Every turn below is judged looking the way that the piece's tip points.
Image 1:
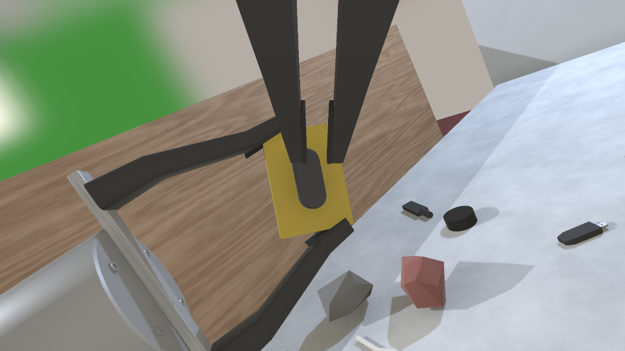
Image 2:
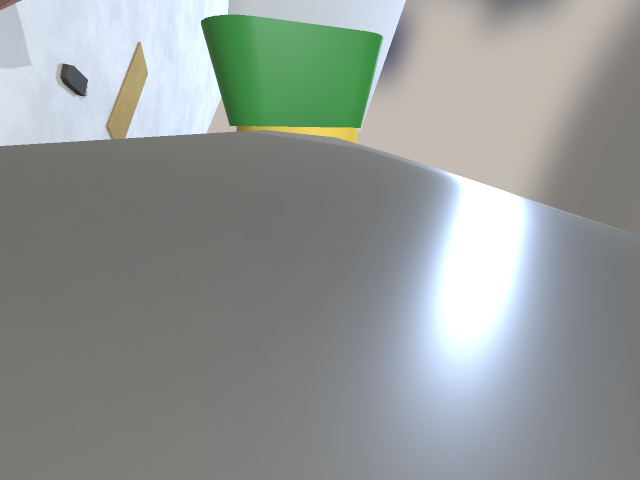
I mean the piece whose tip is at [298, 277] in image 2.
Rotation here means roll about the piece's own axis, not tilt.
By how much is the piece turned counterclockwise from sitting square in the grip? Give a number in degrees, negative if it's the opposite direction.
23.7
